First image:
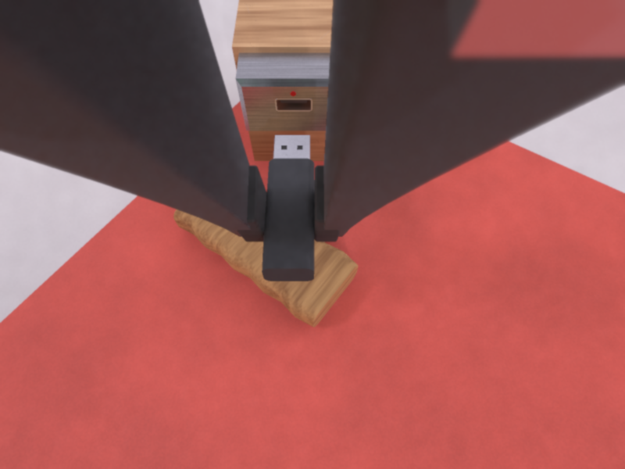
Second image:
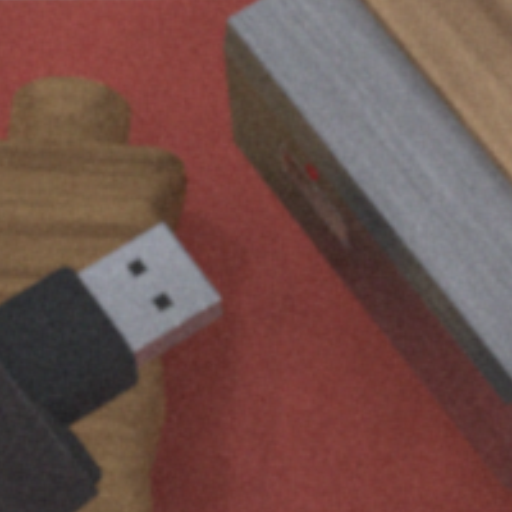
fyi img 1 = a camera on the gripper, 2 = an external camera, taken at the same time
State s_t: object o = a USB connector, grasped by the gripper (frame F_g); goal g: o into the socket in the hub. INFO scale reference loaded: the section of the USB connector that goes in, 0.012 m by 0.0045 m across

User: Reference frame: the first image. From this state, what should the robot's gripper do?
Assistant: It's lined up and straight, so guide it straight in.
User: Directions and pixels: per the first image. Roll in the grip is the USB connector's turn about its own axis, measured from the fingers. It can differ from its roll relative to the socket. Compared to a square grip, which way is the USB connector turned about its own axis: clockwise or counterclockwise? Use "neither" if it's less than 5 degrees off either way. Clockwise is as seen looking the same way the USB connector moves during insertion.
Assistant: neither
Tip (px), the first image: x=292, y=139
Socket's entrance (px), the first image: x=293, y=104
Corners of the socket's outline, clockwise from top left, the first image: x=276, y=99, x=311, y=99, x=311, y=110, x=277, y=110
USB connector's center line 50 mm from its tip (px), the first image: x=288, y=272
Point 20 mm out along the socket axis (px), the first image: x=292, y=147
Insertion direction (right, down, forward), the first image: [0.00, -0.88, 0.48]
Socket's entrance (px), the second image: x=313, y=194
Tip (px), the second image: x=193, y=268
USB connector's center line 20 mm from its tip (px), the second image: x=43, y=359
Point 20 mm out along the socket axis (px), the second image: x=167, y=284
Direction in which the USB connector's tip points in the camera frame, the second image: [0.82, -0.51, 0.24]
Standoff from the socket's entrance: 16.5 mm
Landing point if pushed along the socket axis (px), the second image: x=313, y=194
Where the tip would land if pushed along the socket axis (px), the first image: x=293, y=104
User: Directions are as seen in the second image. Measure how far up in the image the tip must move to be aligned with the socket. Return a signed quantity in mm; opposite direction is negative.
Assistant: 0.0
